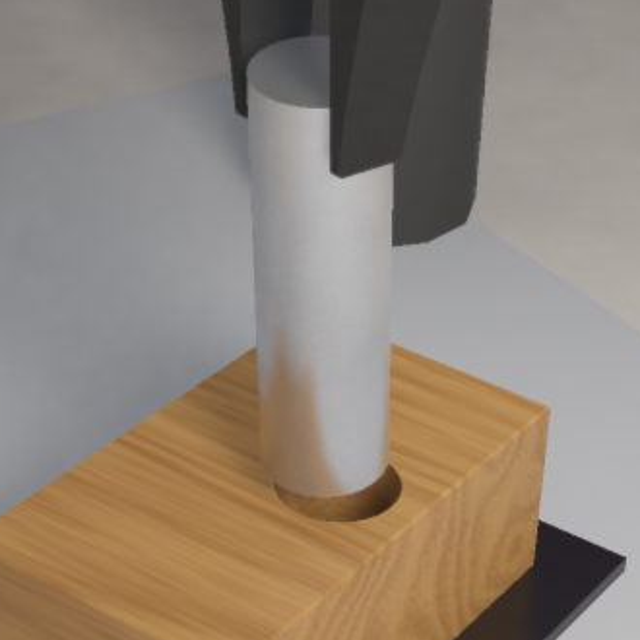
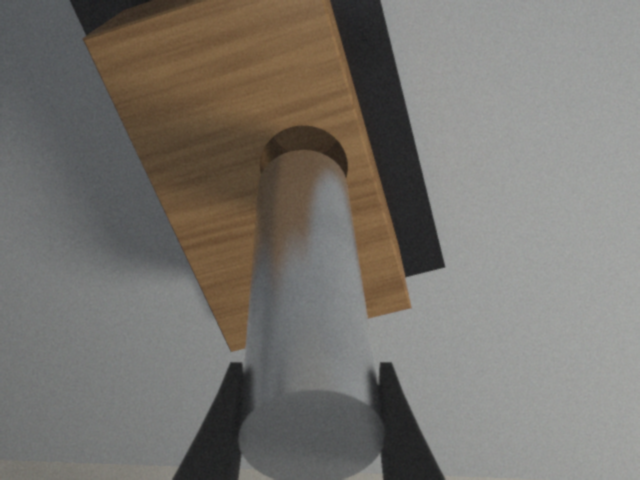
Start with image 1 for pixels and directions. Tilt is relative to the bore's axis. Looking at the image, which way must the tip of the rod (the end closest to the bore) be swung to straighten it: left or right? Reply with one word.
left

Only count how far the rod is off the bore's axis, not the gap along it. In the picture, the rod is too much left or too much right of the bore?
Too much left

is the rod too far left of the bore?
yes

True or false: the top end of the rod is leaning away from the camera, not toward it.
False

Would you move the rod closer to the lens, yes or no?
No
